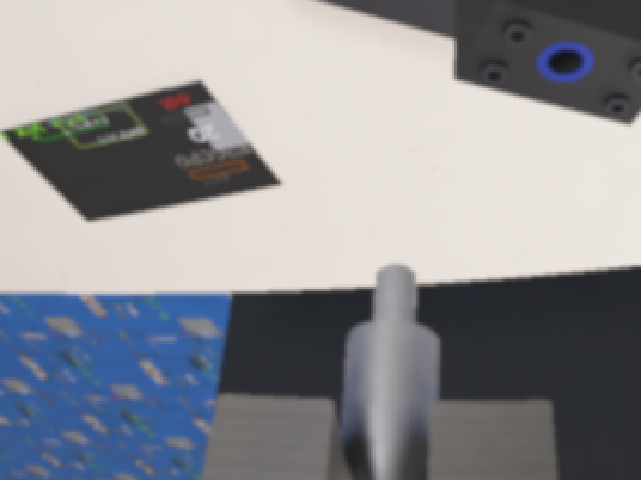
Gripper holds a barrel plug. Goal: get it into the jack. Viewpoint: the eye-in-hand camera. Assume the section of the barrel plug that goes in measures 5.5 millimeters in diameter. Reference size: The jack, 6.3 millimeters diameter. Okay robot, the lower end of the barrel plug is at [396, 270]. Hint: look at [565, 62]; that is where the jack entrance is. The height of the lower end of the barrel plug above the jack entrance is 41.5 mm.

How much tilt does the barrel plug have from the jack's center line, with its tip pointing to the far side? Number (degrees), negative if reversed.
0

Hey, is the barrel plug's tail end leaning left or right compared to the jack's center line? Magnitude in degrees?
0°

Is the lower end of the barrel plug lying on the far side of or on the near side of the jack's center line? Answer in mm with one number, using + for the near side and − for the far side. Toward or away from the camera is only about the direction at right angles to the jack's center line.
+2.2

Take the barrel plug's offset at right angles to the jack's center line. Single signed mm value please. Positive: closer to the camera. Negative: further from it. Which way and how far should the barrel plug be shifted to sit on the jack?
-2.2

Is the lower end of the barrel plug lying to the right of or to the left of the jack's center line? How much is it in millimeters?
25.9 mm left

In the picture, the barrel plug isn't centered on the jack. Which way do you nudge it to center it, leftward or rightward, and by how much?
Rightward, 25.9 mm
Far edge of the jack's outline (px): [564, 74]
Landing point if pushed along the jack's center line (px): [409, 55]
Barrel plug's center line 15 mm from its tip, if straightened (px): [391, 369]
